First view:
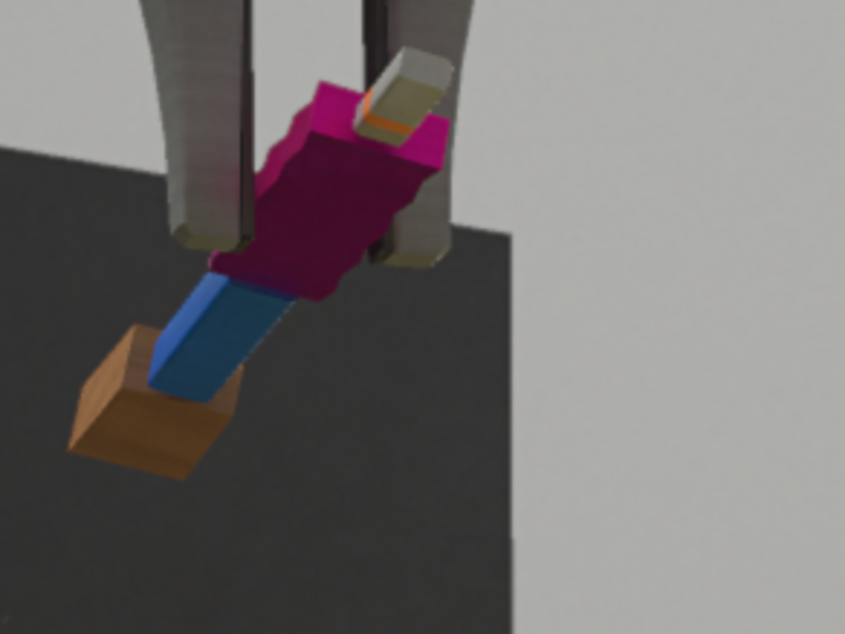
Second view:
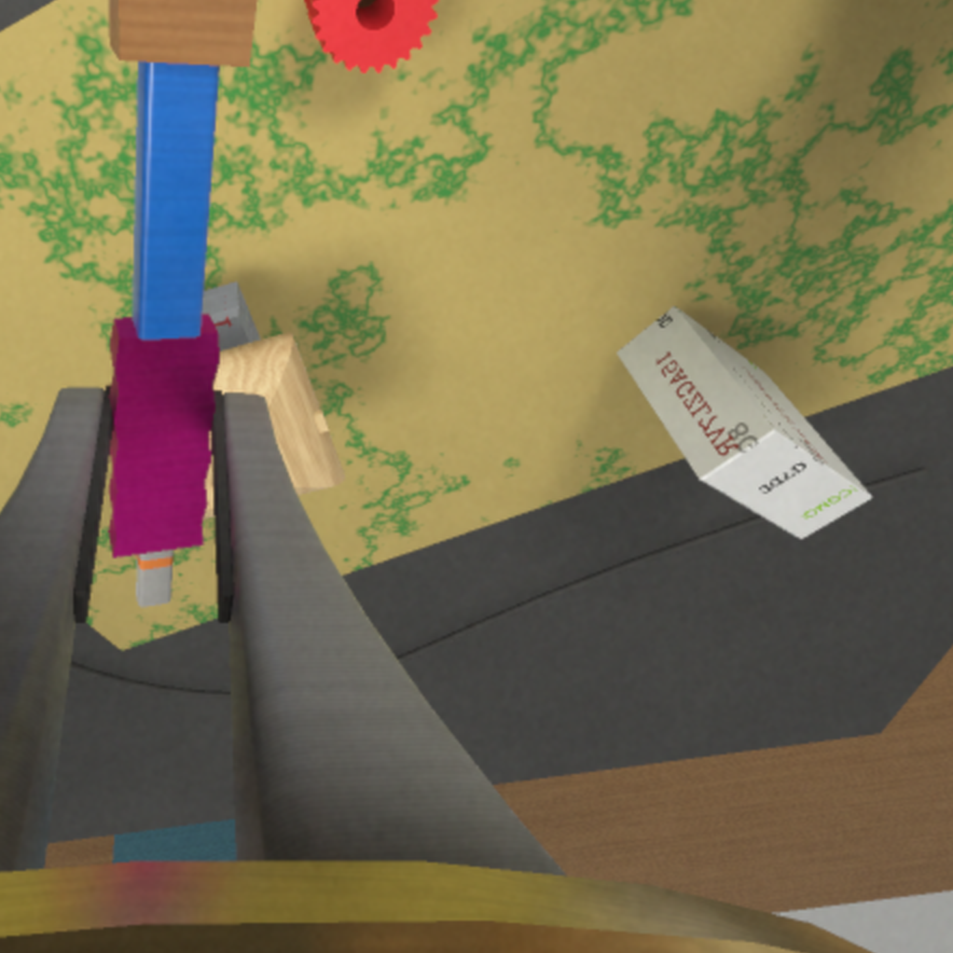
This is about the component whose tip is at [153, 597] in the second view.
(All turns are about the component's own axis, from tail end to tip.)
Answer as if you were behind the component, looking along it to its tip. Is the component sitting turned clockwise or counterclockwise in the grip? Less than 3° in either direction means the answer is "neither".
counterclockwise
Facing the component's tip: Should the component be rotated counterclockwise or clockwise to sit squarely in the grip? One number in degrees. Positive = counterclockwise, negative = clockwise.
12
